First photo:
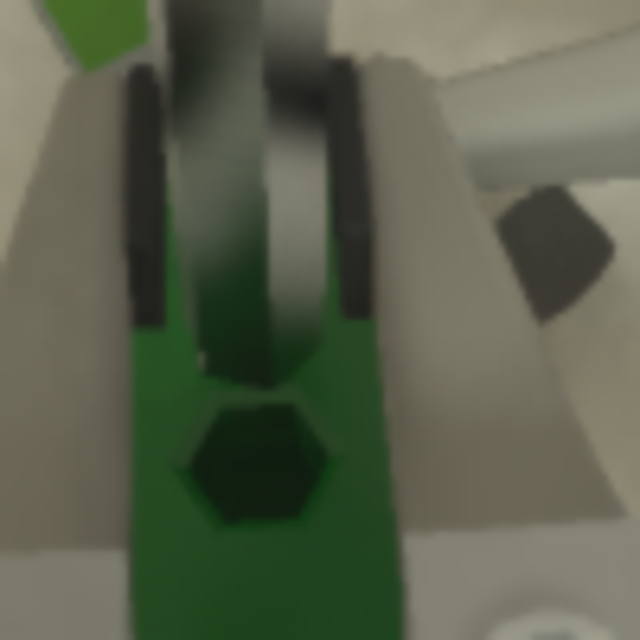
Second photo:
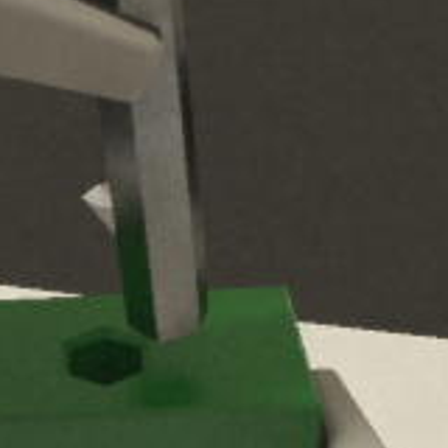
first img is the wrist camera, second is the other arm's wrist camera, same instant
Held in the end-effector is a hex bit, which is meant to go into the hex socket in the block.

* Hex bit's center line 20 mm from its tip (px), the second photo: (153, 174)
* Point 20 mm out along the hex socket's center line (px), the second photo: (98, 208)
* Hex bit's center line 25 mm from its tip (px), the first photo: (246, 192)
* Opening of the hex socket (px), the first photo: (257, 458)
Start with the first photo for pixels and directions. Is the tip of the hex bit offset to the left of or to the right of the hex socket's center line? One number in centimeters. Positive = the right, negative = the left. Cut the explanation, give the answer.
0.2
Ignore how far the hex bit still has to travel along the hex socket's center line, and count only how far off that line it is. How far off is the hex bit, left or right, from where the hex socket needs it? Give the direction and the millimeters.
2 mm right
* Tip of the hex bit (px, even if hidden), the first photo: (253, 330)
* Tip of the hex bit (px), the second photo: (168, 319)
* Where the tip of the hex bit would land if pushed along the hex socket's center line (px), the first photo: (260, 358)
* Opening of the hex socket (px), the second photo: (105, 355)
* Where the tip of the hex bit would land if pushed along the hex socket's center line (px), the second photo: (169, 354)
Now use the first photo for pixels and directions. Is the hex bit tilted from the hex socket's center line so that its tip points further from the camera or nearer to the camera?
Further
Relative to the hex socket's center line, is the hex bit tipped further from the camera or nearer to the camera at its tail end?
Nearer
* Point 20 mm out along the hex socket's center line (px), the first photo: (228, 345)
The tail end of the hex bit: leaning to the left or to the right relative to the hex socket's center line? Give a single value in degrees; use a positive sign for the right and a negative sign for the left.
3
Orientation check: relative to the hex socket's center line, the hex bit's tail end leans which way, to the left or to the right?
Right
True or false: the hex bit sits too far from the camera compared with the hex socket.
True
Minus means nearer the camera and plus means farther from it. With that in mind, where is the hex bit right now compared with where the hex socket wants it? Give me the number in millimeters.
+7 mm
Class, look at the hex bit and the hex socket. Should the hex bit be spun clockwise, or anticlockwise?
anticlockwise
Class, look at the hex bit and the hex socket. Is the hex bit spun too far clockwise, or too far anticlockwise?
clockwise
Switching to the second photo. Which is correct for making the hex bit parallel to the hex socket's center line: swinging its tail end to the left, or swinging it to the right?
Right
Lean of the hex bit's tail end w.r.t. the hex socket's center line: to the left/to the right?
Left
